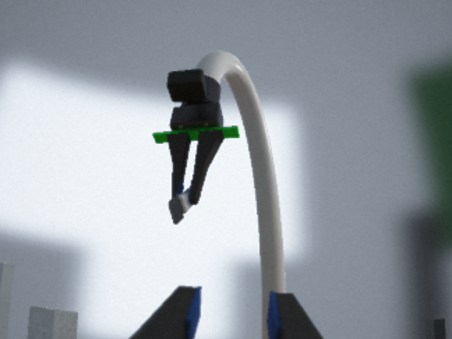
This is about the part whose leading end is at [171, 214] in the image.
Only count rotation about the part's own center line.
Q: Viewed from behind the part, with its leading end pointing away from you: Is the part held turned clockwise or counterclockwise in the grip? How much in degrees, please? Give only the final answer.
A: clockwise, 10.6 degrees

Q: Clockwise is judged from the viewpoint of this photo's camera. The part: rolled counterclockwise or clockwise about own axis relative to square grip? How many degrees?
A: counterclockwise, 10.6 degrees

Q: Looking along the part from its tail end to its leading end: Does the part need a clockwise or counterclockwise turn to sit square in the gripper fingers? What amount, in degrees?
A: counterclockwise, 10.6 degrees
